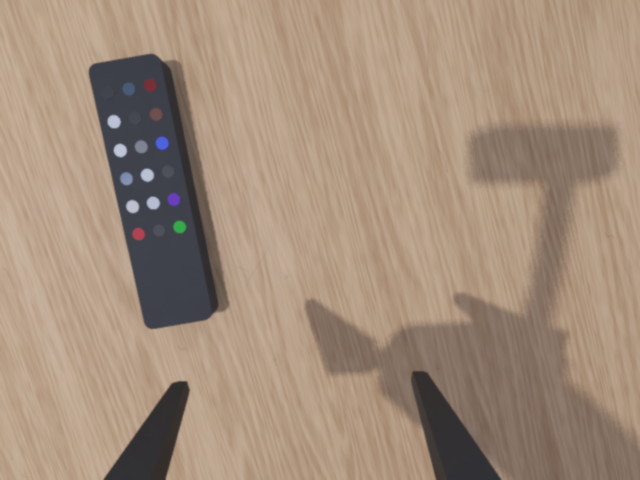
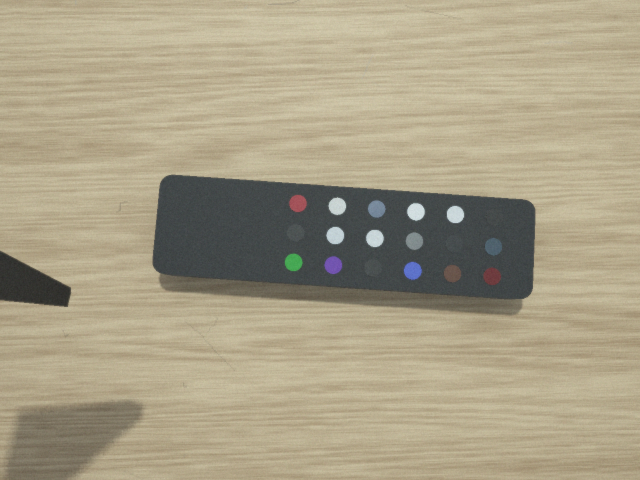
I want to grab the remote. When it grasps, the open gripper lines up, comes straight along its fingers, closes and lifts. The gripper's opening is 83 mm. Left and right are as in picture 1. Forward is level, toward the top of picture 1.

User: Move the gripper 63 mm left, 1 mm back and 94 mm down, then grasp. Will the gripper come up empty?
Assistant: Yes.

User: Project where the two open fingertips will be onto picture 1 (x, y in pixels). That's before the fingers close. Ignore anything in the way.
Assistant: [134, 315] and [270, 309]

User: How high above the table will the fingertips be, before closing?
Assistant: 8 mm

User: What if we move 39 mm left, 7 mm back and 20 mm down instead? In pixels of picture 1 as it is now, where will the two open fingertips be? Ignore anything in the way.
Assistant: [111, 379] and [307, 371]

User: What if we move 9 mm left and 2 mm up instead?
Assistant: [163, 388] and [389, 378]
